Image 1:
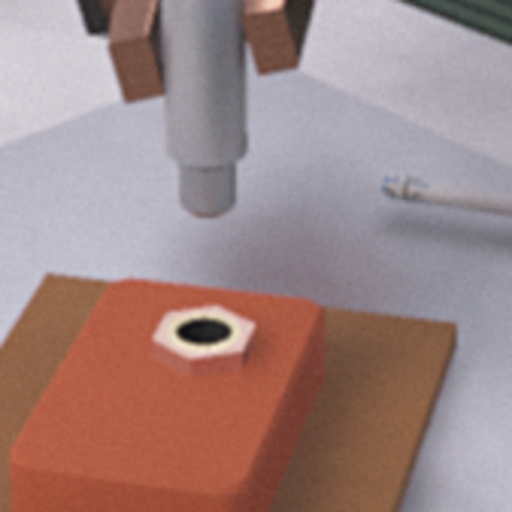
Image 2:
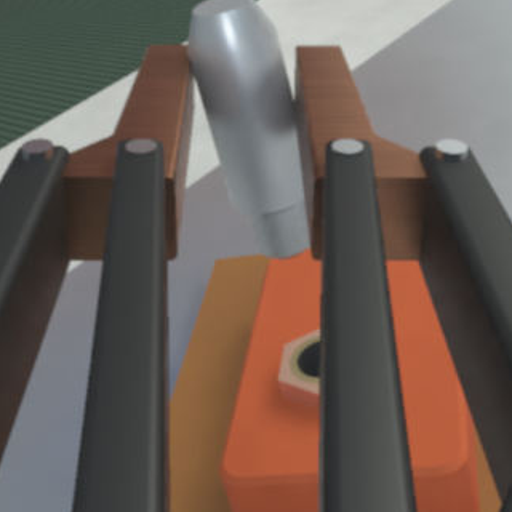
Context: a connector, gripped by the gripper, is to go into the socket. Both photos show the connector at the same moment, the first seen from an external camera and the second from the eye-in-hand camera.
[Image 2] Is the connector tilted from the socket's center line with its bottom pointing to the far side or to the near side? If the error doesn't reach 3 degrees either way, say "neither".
neither
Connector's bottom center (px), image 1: [207, 208]
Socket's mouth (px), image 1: [203, 331]
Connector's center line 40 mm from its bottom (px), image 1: [204, 36]
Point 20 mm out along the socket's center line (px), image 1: [202, 250]
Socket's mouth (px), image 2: [324, 358]
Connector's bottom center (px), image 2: [288, 247]
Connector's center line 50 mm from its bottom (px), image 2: [228, 27]
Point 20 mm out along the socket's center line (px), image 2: [304, 284]
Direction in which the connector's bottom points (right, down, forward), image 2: [0.24, 0.89, 0.38]
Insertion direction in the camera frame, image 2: [0.24, 0.89, 0.38]
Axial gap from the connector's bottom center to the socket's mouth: 30 mm
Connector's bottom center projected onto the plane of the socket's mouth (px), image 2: [318, 359]
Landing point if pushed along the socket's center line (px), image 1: [210, 331]
